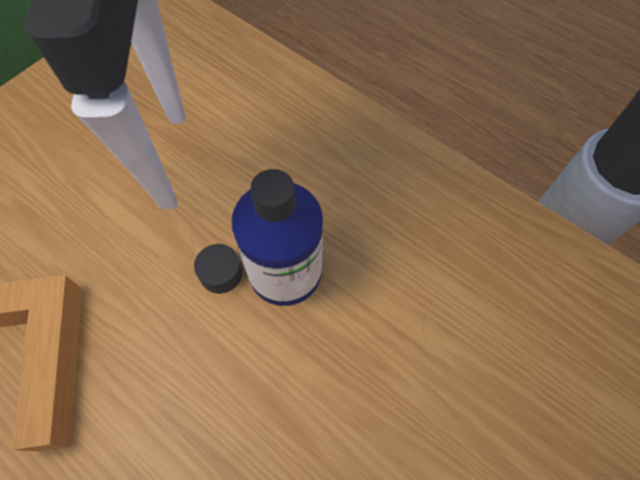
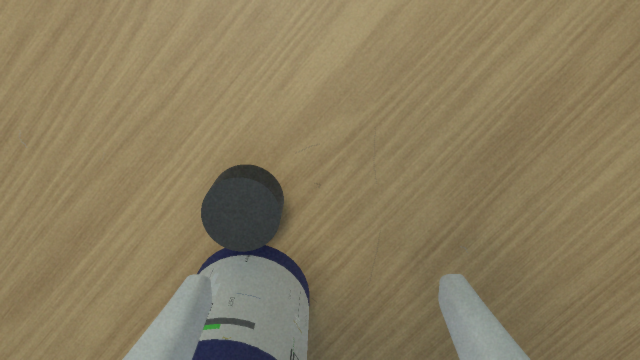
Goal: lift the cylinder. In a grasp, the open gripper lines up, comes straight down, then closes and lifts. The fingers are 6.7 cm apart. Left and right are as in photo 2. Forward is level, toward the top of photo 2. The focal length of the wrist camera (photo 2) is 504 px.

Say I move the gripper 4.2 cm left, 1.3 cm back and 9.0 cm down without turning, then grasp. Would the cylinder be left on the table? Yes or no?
Yes

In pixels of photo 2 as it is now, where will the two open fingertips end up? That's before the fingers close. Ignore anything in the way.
(164, 217) and (305, 217)

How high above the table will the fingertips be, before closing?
2.8 cm

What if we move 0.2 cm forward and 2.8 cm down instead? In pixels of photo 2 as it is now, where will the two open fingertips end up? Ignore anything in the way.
(228, 244) and (421, 244)

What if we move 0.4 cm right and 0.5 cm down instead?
(227, 281) and (447, 281)
